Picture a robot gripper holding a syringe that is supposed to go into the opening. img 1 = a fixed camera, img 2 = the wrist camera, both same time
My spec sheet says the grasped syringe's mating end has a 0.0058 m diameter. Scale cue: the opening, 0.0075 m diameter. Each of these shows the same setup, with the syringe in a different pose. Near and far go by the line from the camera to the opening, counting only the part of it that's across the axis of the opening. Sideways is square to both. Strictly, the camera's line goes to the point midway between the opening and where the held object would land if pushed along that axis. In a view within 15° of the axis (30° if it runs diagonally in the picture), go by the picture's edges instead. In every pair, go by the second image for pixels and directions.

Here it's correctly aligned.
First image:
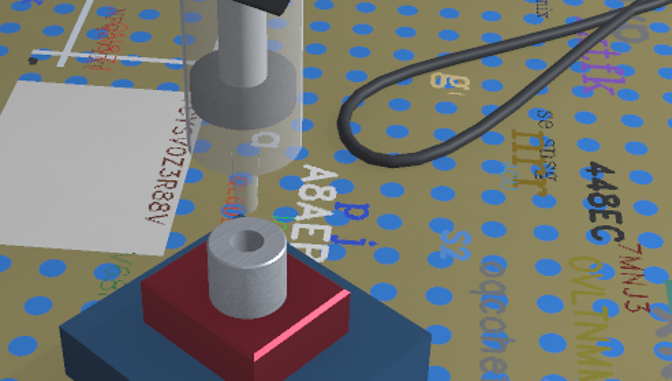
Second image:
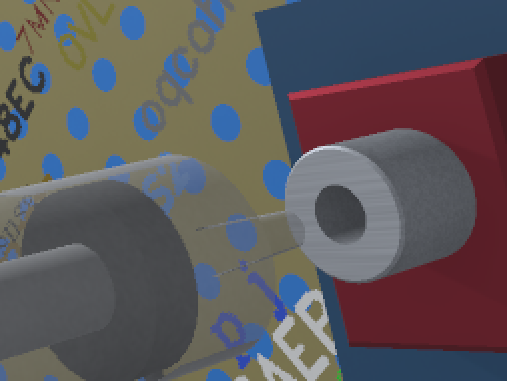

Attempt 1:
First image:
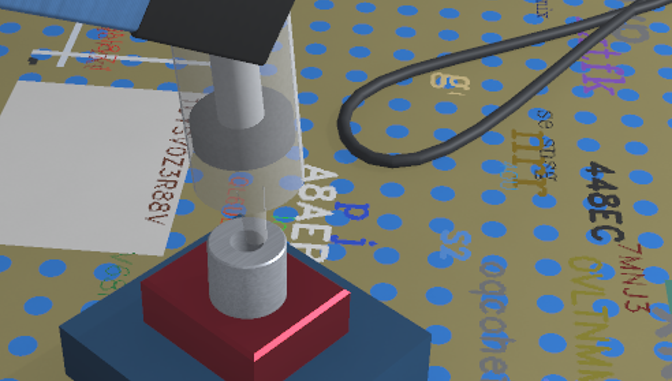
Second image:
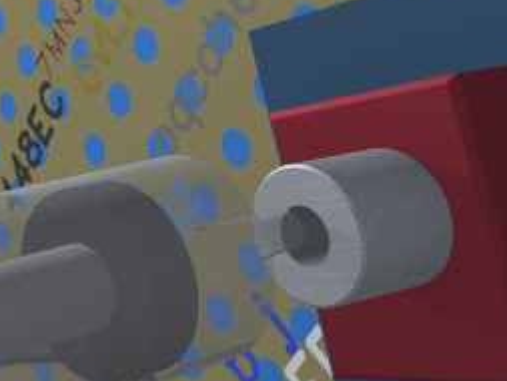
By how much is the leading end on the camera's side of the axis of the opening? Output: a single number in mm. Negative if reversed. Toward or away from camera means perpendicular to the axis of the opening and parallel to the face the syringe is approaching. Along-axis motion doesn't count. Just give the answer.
-1.8
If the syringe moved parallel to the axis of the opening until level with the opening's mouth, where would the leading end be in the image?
(290, 228)

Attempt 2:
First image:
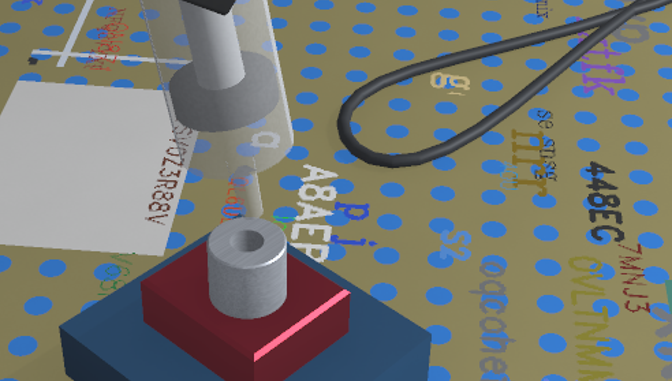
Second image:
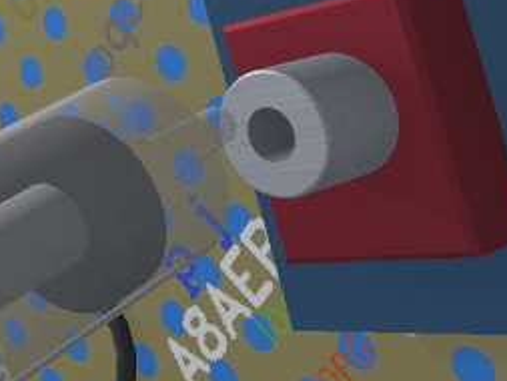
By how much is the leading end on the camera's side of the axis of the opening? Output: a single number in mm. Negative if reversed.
1.6
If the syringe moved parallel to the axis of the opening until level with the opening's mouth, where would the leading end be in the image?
(272, 109)
